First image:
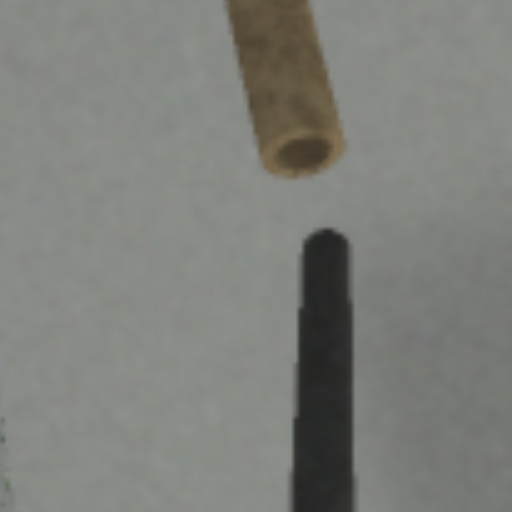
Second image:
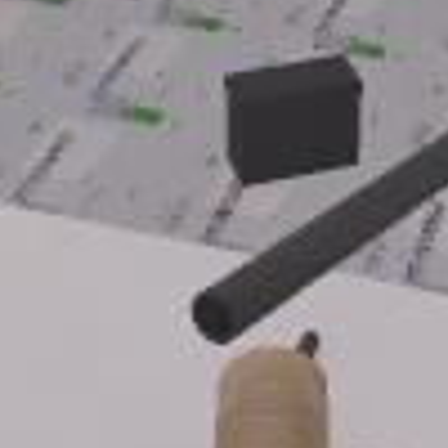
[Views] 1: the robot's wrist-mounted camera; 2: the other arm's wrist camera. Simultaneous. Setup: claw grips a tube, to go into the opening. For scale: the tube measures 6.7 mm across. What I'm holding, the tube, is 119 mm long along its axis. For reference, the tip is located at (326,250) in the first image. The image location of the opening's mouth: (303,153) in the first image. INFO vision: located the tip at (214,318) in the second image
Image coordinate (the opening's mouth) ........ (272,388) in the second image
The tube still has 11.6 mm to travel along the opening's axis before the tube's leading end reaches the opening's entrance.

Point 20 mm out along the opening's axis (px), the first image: (333,281)
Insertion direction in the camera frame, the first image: [-0.22, -0.90, 0.39]
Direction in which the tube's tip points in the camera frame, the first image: [-0.03, -0.55, 0.84]
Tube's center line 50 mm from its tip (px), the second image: (422,175)
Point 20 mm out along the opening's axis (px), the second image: (274,276)
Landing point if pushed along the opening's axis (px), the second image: (208,386)
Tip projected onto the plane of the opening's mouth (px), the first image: (309,179)
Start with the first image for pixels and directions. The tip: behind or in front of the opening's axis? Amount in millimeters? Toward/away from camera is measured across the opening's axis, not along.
Behind, 6.8 mm
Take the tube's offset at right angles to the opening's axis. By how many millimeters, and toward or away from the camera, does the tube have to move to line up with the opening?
6.8 mm toward the camera.
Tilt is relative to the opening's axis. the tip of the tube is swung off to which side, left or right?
right
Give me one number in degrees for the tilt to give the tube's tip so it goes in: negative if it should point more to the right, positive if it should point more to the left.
+6.6°
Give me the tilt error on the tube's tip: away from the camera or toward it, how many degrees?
Away from the camera, 34.4°
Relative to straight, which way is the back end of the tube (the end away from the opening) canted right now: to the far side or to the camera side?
Camera side
